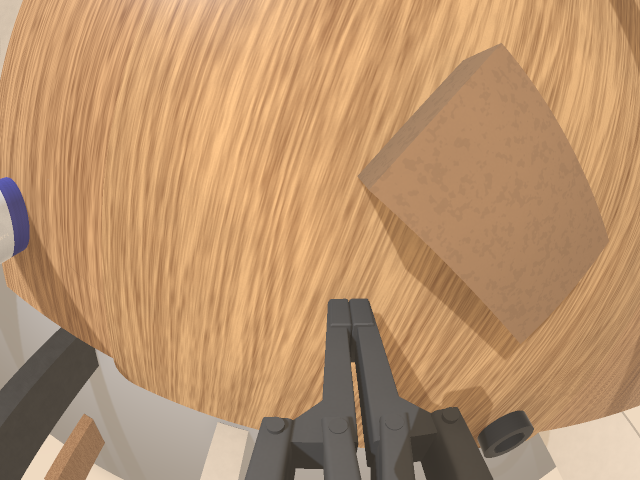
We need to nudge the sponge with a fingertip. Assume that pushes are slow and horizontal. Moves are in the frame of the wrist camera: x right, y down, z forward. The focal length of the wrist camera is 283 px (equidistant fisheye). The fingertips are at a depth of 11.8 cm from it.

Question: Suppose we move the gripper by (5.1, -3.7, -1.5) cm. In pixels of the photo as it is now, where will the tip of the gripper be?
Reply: (474, 232)

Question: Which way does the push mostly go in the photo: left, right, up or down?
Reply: right

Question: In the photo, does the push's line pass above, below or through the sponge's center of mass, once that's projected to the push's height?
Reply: Through it

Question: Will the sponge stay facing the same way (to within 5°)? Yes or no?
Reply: Yes
